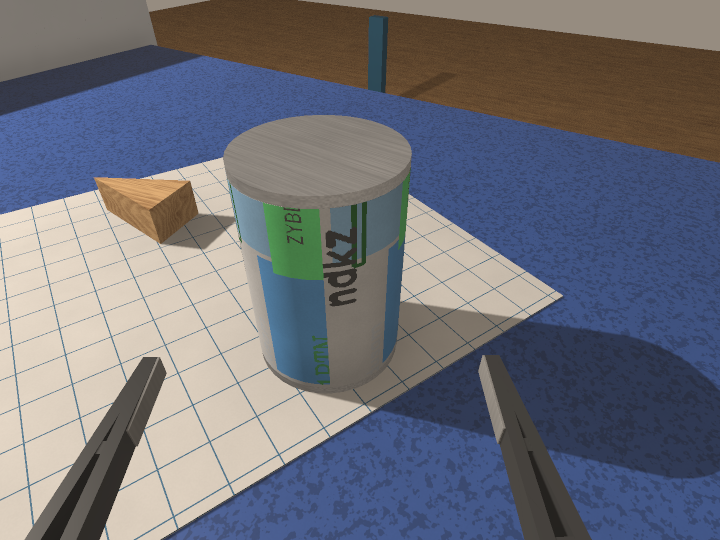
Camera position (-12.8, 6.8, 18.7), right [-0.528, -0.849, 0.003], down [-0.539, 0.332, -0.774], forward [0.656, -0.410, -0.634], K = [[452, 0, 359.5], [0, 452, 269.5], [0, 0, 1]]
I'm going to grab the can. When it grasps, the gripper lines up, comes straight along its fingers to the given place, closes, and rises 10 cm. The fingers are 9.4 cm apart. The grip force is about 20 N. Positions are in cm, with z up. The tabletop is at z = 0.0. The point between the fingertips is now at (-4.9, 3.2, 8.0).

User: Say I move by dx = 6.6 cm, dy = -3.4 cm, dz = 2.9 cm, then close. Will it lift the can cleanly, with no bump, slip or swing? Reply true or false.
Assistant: true

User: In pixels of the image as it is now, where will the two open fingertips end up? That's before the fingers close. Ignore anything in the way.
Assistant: (191, 161) and (437, 161)

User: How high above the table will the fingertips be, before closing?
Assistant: 10.9 cm
